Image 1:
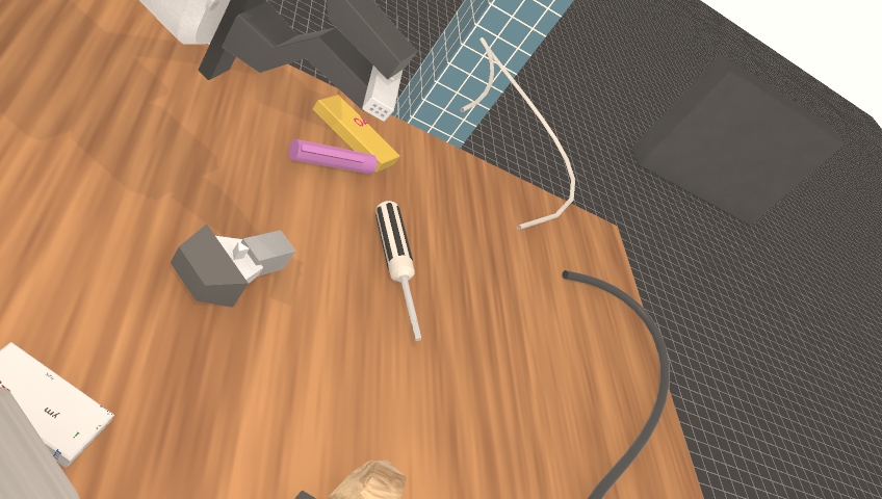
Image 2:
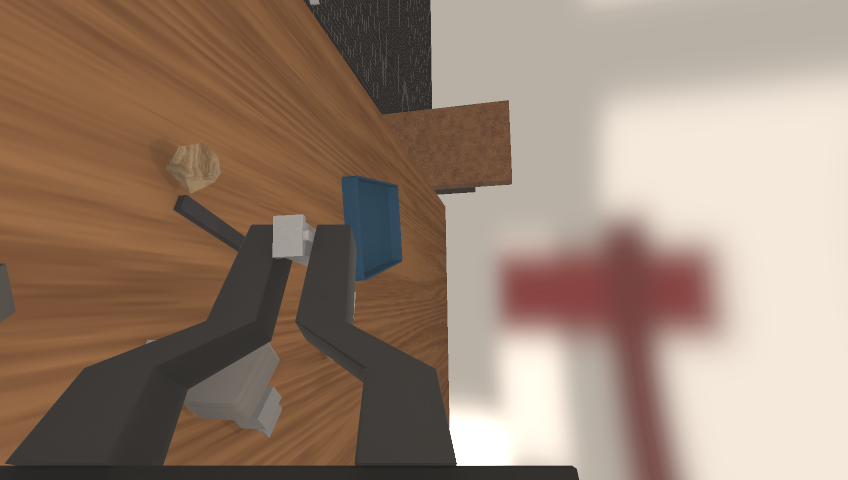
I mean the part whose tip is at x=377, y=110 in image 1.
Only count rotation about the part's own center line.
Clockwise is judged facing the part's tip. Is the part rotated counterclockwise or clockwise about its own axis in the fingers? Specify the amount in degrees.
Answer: Clockwise, 3°
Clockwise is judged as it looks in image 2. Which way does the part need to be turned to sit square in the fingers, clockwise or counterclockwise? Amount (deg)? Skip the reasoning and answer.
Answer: Clockwise, 3°
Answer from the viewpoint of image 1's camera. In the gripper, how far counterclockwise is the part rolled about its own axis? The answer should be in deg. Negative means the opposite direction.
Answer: -3
